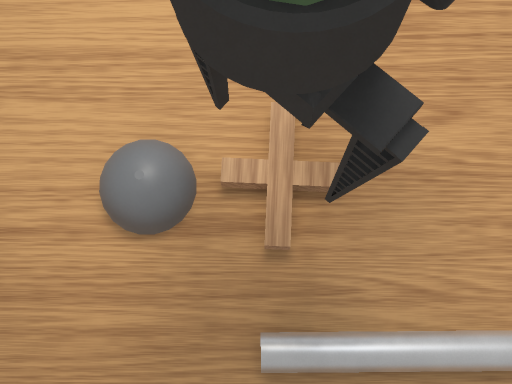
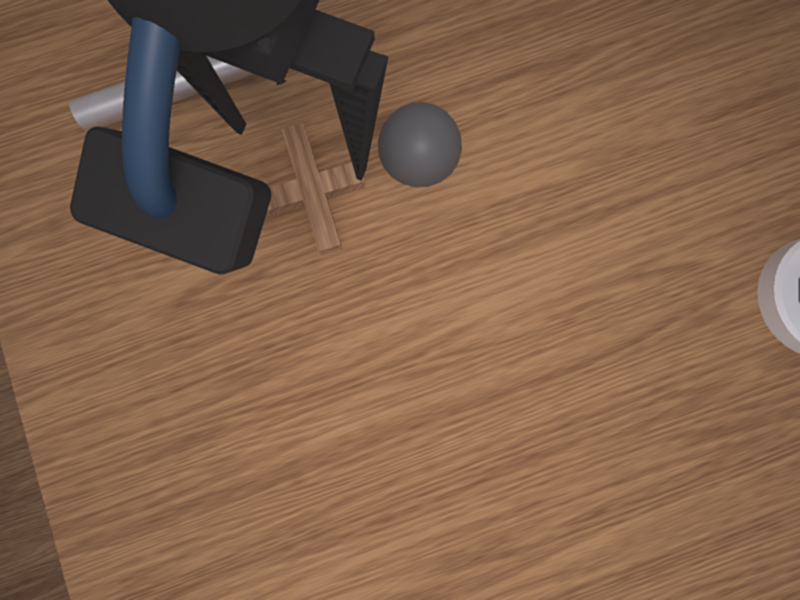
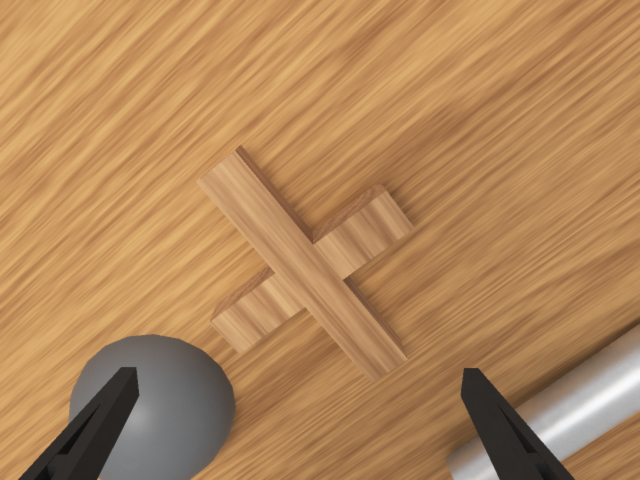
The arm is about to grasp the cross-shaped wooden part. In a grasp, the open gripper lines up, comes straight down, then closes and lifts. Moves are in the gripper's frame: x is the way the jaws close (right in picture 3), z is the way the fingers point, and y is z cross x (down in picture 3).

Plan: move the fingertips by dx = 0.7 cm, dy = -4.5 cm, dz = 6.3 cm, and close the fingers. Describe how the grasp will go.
A finger catches its edge, and pushes it aside.

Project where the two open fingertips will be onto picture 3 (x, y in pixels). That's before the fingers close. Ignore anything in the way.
[209, 152] and [441, 156]

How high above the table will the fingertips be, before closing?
0.7 cm

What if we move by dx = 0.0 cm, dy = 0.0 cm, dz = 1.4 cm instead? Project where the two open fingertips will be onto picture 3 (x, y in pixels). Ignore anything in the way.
[154, 350] and [446, 351]

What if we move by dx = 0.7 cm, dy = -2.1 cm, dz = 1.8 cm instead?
[178, 269] and [475, 272]
